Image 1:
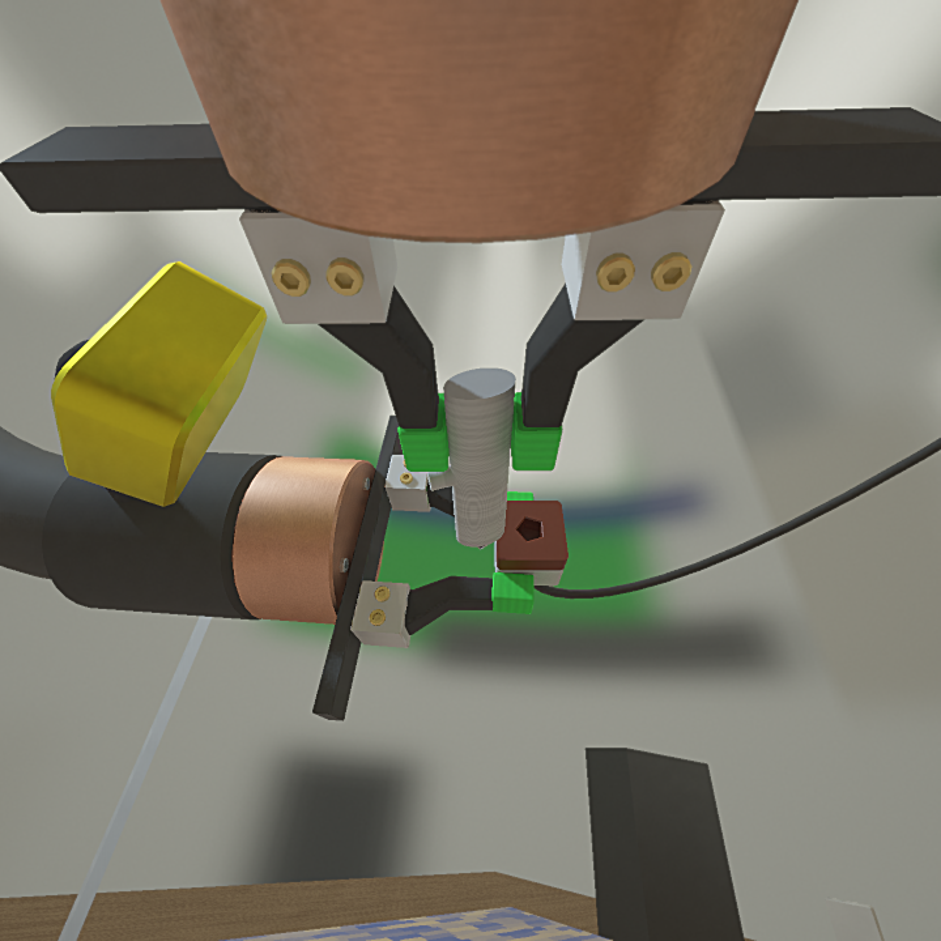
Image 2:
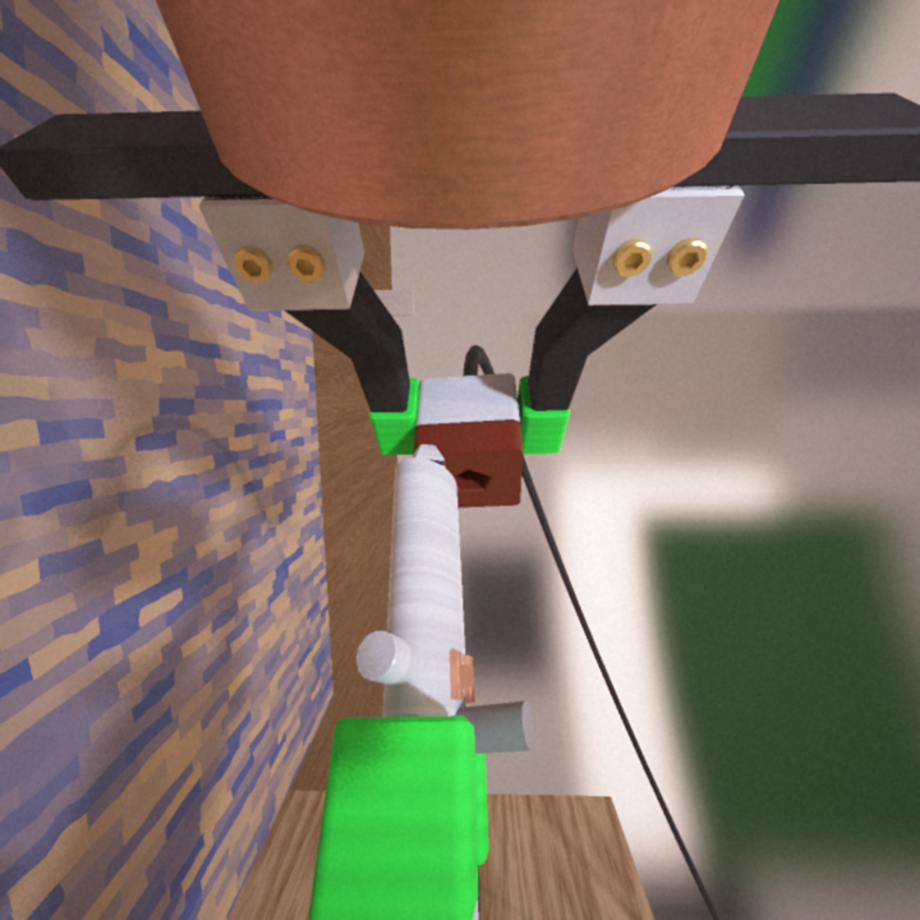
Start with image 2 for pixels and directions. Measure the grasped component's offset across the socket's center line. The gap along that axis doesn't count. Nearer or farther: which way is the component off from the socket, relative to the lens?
Nearer
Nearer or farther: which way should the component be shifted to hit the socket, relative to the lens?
Farther
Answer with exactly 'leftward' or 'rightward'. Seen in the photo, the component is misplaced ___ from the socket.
leftward
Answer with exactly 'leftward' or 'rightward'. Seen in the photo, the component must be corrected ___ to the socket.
rightward
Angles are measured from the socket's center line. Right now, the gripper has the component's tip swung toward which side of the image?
Left
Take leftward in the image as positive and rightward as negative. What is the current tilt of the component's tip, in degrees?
3°
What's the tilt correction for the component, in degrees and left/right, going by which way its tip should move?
3° right
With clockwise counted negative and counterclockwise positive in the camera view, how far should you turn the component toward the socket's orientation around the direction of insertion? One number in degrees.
-17°
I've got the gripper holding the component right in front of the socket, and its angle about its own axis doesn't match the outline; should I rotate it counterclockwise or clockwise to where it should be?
Rotate it 17° clockwise.
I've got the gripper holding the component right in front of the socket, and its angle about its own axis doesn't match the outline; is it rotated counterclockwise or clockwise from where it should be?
It's rotated 17° counterclockwise from where it should be.
